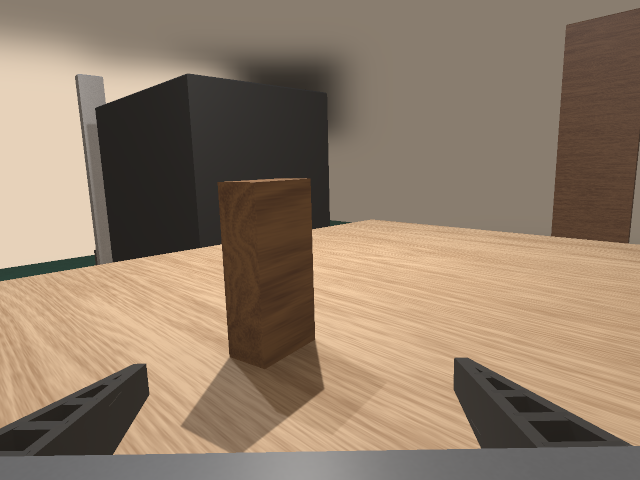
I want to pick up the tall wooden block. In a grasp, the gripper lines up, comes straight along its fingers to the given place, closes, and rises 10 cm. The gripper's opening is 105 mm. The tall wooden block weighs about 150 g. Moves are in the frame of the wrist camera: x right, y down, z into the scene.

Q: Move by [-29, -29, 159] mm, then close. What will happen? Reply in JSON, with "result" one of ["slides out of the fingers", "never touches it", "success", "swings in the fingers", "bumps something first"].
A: {"result": "success"}

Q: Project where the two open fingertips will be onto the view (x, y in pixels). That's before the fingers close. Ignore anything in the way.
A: [198, 266] and [343, 262]

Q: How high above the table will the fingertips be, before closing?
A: 63 mm

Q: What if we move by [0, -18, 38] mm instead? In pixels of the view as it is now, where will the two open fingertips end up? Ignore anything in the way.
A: [184, 308] and [425, 303]

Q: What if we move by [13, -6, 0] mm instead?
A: [185, 361] and [491, 355]

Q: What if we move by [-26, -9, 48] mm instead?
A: [134, 325] and [364, 320]
